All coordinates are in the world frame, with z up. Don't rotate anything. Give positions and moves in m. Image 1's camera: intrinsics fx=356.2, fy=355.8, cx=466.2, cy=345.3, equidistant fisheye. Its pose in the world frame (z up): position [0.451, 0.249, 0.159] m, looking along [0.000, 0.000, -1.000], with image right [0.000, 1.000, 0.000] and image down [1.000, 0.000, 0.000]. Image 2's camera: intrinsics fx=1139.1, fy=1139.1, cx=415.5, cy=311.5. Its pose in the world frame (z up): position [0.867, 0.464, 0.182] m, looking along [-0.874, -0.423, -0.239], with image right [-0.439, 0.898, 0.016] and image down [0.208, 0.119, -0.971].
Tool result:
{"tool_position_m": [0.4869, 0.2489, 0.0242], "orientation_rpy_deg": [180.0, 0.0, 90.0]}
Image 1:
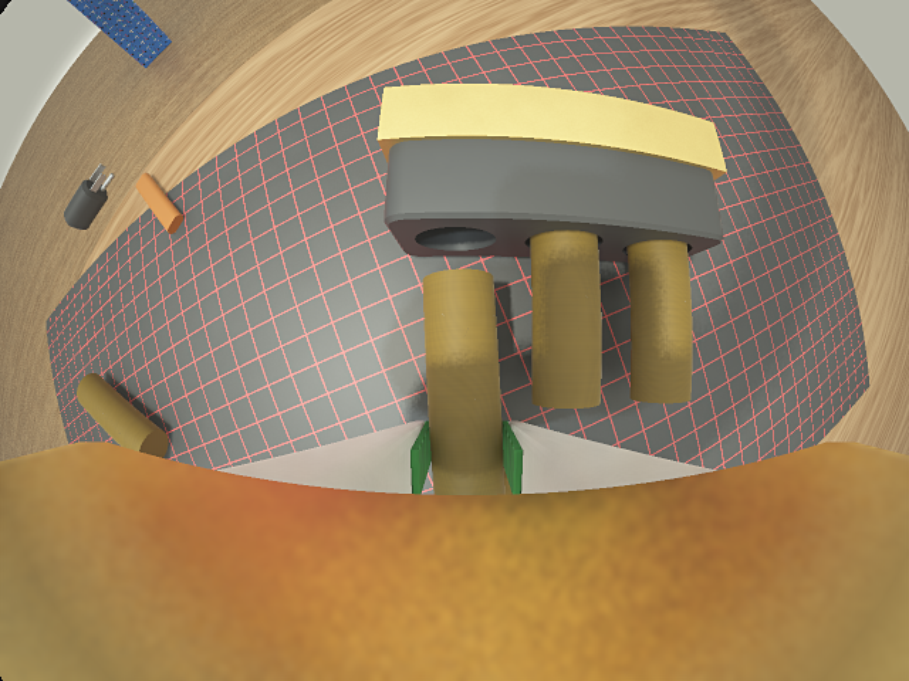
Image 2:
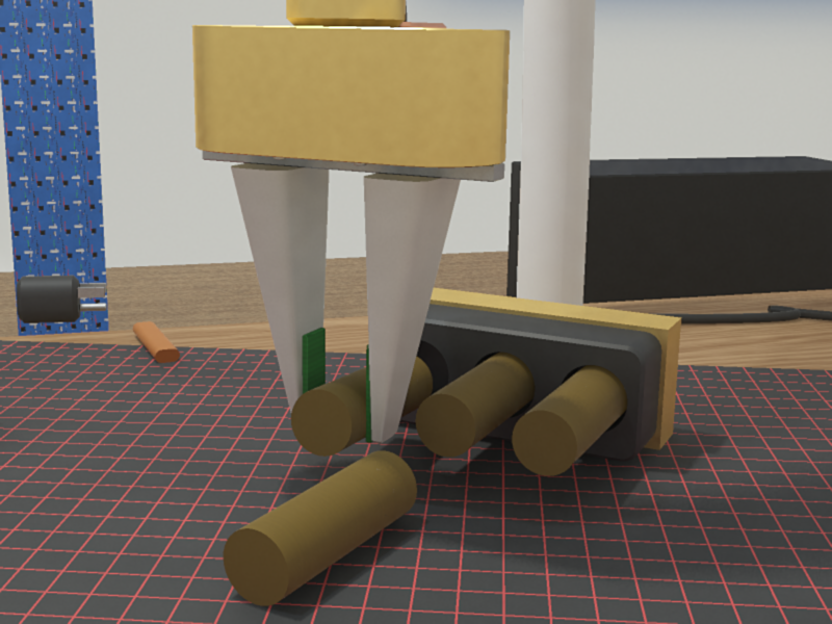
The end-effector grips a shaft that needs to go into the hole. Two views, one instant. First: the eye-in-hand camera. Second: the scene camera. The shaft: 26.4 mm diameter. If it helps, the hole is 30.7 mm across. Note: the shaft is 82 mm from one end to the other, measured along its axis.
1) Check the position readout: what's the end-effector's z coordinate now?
0.0242
